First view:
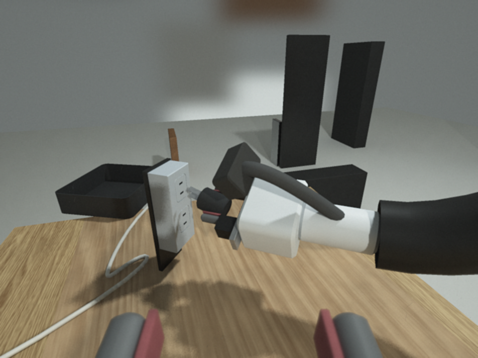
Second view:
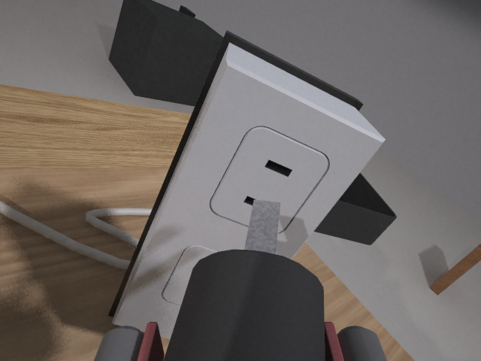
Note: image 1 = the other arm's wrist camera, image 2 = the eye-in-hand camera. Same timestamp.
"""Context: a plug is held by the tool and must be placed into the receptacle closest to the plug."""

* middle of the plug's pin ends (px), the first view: [189, 191]
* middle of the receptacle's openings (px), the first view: [181, 188]
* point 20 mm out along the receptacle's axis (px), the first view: [195, 190]
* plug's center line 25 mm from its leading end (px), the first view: [207, 199]
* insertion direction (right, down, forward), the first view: [-0.93, -0.14, 0.33]
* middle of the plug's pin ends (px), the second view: [266, 219]
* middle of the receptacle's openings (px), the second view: [267, 186]
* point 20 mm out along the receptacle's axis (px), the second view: [273, 235]
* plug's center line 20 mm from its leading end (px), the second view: [255, 294]
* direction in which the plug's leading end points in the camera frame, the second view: [0.17, -0.67, 0.72]
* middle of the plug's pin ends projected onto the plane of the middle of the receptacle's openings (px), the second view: [263, 194]
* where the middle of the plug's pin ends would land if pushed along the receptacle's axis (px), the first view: [181, 190]

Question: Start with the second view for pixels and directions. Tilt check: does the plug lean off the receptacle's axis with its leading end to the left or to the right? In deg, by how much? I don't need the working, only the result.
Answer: 11° right

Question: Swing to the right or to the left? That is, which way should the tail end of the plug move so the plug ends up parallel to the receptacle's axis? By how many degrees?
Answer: 11° right

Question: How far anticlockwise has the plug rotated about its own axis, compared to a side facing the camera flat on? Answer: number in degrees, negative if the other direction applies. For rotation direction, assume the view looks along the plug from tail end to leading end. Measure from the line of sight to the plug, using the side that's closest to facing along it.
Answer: 3

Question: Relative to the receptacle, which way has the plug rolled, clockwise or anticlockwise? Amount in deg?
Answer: 26° anticlockwise

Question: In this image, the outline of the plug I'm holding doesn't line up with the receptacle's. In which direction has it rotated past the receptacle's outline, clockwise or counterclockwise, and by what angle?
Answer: Counterclockwise, 26°.

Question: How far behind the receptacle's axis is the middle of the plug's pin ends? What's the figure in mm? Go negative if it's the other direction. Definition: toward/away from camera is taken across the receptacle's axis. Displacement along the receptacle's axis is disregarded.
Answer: 2.5

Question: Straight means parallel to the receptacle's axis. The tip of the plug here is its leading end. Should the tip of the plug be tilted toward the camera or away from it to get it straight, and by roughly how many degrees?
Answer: Away from the camera, 10°

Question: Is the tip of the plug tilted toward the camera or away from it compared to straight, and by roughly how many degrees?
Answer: Toward the camera, 10°

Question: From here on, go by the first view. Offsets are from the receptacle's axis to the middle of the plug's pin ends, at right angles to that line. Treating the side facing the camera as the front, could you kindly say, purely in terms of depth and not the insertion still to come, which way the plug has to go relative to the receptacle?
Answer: Toward the front

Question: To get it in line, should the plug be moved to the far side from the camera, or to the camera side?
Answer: To the camera side, 1.6 mm.
